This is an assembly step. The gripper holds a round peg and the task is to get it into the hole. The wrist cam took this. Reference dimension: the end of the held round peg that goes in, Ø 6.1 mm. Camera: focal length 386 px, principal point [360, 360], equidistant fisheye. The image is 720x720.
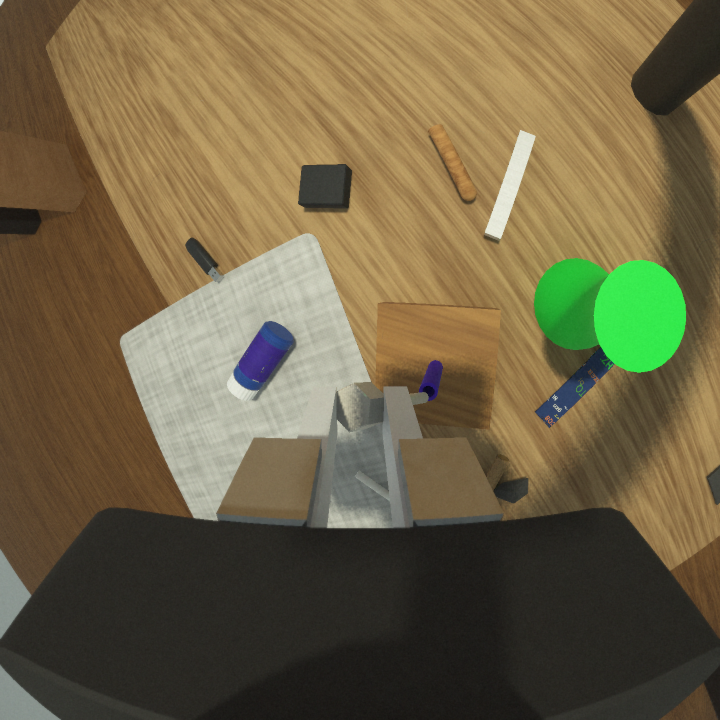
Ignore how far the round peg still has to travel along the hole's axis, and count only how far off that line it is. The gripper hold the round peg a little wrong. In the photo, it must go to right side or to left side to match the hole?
Right side

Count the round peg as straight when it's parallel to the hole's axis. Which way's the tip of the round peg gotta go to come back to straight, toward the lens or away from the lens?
Toward

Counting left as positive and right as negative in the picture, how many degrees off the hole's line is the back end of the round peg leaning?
25°

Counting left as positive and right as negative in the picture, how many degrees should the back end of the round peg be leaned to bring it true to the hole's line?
-25°

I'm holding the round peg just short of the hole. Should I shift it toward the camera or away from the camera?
I should shift it toward the camera.

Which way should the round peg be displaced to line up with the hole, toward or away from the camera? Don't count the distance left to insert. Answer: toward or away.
toward
